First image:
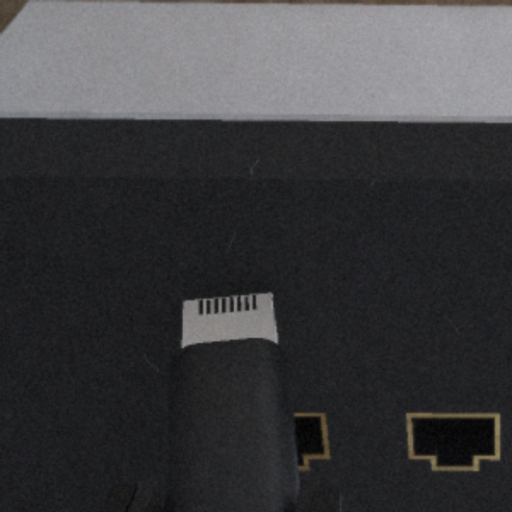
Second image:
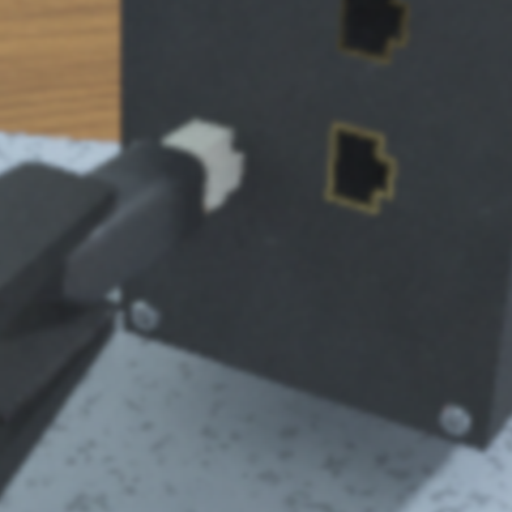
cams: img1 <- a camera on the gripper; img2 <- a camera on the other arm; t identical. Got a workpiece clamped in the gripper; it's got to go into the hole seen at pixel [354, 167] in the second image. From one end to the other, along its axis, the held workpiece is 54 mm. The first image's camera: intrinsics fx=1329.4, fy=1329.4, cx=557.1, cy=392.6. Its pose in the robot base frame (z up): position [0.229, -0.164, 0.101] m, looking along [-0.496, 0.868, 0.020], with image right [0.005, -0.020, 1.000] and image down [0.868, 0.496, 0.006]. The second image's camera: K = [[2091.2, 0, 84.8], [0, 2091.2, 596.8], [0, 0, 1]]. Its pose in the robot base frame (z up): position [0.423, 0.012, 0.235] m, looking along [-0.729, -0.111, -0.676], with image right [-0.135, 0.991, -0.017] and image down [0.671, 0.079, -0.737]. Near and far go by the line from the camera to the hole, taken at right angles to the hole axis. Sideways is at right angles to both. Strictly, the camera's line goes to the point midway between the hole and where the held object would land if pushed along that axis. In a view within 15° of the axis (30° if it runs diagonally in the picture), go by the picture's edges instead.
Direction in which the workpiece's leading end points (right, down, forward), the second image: [0.49, -0.44, 0.75]
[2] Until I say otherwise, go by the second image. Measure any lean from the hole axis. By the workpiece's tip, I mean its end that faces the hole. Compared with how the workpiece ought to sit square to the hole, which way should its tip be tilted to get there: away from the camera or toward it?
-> Toward it
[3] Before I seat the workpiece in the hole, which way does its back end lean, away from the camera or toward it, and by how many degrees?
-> Toward the camera, by 9.6 degrees.
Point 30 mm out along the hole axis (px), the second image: (264, 261)
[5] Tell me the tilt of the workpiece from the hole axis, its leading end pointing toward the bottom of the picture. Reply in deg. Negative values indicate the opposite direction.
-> 5.2
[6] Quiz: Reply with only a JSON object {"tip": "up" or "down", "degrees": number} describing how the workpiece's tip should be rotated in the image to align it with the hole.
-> {"tip": "up", "degrees": 5.2}
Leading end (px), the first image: (230, 316)
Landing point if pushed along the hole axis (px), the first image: (235, 302)
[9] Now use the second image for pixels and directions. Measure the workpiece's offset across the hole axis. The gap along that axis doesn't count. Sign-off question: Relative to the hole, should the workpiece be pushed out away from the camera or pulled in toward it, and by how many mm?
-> In toward the camera, 17 mm
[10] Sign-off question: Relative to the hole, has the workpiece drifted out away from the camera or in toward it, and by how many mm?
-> Out away from the camera, 17 mm
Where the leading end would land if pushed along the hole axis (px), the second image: (221, 150)
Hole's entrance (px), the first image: (281, 435)
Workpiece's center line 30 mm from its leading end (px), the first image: (233, 458)
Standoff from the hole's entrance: 3 mm
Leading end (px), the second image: (210, 160)
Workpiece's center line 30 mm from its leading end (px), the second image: (120, 217)
